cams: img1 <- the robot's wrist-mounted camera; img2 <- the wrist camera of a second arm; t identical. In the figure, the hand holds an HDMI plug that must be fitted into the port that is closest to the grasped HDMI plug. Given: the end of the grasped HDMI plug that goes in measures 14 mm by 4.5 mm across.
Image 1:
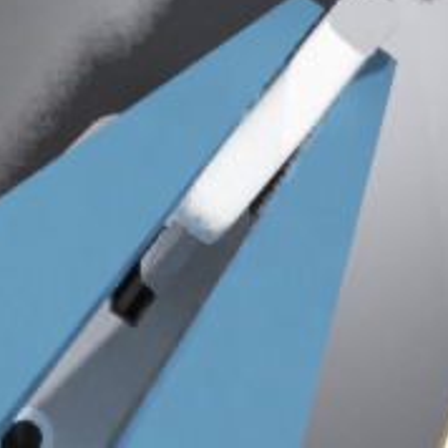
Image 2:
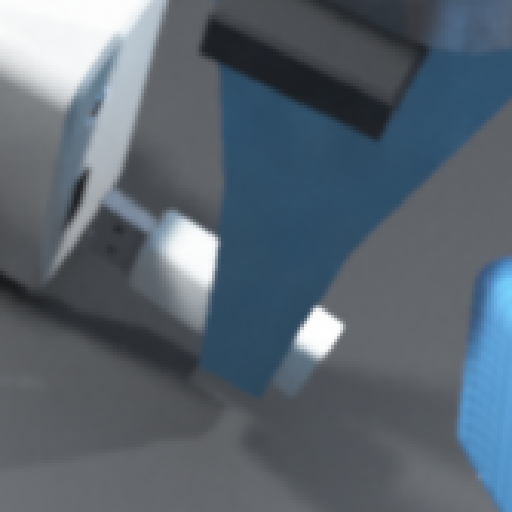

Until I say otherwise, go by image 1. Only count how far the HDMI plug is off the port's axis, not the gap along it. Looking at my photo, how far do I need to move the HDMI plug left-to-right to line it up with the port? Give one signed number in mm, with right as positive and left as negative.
-1 mm
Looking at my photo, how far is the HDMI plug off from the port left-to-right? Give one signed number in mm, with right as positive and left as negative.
+1 mm
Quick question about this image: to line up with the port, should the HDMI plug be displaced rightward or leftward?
It should be displaced leftward.
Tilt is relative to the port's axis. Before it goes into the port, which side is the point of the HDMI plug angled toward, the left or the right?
It's angled toward the left.
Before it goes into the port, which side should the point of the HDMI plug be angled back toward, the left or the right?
It should be angled back toward the right.
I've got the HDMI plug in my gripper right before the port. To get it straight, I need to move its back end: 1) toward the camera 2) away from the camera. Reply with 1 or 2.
1
